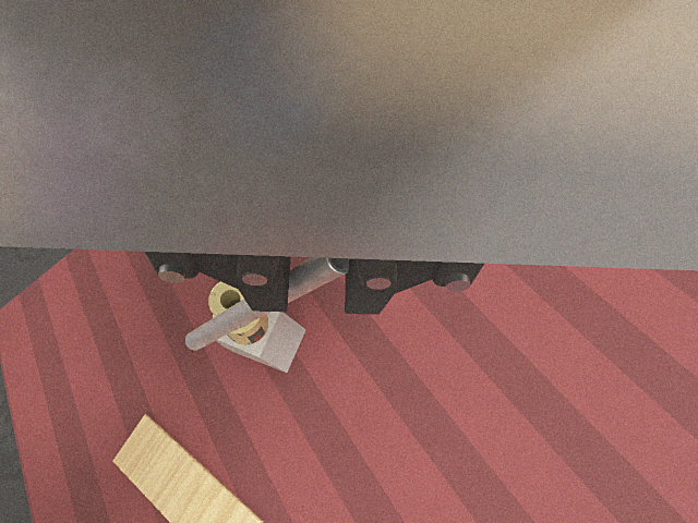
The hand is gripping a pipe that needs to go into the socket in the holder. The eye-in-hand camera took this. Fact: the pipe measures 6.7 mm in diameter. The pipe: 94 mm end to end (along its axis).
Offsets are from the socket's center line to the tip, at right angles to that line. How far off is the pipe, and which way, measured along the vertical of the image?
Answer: 17.4 mm toward the bottom

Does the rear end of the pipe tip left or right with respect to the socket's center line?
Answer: Right

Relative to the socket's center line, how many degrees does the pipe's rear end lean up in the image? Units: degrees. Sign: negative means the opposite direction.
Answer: 3

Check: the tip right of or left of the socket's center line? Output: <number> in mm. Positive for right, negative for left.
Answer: -9.4

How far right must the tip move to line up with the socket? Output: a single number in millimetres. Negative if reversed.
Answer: 9.4
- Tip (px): [194, 340]
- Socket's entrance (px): [230, 299]
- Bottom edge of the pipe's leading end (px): [194, 350]
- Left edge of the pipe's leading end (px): [185, 339]
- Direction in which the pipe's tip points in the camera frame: [-0.56, 0.30, 0.77]
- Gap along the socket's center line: 10.8 mm
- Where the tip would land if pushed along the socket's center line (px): [201, 345]
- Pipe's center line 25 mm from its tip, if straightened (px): [176, 328]
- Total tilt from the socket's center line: 30°
